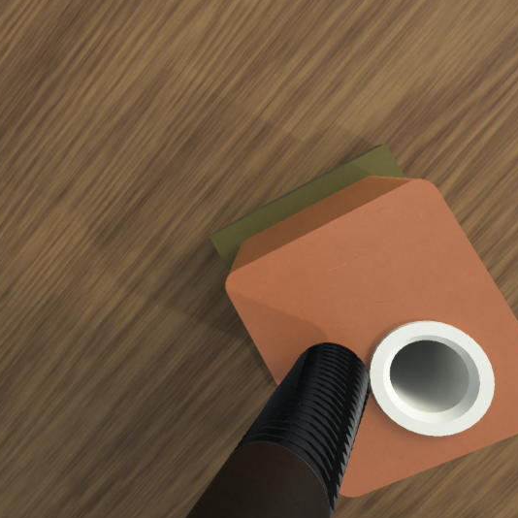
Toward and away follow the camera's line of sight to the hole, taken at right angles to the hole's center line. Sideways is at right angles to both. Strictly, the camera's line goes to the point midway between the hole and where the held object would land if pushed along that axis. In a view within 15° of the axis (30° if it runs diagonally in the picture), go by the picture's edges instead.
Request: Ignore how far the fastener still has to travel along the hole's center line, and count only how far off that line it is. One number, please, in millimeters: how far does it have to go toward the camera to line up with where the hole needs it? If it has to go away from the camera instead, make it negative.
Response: -11.9 mm

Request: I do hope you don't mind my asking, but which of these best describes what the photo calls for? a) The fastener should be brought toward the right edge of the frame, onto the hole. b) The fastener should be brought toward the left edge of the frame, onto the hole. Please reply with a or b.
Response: a

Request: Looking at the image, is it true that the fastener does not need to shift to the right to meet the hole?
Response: No

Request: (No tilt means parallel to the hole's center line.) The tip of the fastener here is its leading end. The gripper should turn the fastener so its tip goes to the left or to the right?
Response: So the tip goes to the left.
